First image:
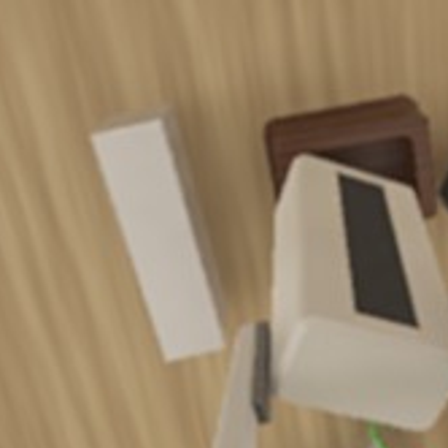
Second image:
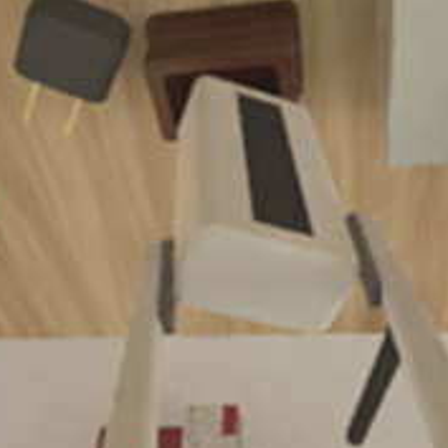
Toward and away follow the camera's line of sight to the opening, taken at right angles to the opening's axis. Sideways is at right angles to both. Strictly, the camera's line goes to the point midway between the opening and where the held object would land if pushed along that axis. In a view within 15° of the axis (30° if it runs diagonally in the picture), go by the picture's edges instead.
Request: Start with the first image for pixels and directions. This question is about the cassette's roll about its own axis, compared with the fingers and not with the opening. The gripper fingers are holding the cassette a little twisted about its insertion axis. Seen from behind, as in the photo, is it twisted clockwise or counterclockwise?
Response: Clockwise

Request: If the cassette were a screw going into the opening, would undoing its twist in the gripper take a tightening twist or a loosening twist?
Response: It would take a loosening twist of 28 degrees.

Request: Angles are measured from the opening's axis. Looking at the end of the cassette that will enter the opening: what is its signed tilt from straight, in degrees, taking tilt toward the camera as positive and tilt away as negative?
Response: 8°

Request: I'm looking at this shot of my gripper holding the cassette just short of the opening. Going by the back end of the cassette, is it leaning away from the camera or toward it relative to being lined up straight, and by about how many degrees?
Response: Away from the camera, 8°

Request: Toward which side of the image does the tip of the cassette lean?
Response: Right

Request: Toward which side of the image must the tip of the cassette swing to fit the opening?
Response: Left

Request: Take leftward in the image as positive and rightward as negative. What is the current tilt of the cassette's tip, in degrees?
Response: -10°

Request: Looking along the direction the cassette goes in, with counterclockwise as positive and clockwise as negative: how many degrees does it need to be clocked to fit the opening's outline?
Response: 28°

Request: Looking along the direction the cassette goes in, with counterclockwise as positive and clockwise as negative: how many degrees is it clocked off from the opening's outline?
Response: -28°

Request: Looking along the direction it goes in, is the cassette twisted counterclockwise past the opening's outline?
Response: No.

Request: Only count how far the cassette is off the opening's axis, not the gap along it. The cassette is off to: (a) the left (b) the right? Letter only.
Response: a
